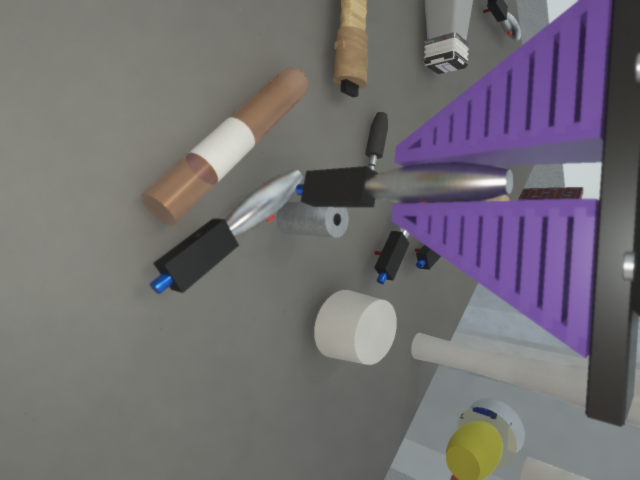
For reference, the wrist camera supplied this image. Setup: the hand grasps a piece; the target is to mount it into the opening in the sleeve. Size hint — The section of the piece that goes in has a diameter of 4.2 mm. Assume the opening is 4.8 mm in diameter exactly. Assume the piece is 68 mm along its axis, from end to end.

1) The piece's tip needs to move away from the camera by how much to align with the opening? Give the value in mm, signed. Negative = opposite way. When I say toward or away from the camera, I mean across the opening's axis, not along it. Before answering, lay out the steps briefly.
Leading end at (299, 189), opening at (337, 219)
Gap along the axis ≈ 0.2 mm
Pushed straight in, it lands at (299, 189)
Its miss has a component of 37.6 px closer to the camera
Scale that way ≈ 1.86 px/mm
Offset = 37.6 / 1.86 = 20.2 mm
Answer: 20.2

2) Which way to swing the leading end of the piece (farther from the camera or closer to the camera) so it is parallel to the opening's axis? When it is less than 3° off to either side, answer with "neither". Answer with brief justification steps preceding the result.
Leading end at (299, 189)
50 mm back along its center line: (437, 184)
If it were straight, that would be at (437, 184)
The difference has a component of 0.0 px farther from the camera
At about 1.74 px/mm, that's 0.0 / 1.74 = 0.0 mm
Its back end leans asin(0.0 / 50) = 0° that way
Answer: neither

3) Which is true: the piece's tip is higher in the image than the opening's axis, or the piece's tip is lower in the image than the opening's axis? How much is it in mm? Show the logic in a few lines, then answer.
Leading end at (299, 189), opening at (337, 219)
Gap along the axis ≈ 0.2 mm
Pushed straight in, it lands at (299, 189)
Its miss has a component of 29.9 px up in the image
Scale that way ≈ 2.8 px/mm
Offset = 29.9 / 2.8 = 10.7 mm
Answer: Higher, 10.7 mm
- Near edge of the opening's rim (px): (333, 219)
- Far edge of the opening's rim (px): (341, 219)
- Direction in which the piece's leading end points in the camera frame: [-0.76, -0.05, 0.65]
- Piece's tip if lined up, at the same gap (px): (337, 219)
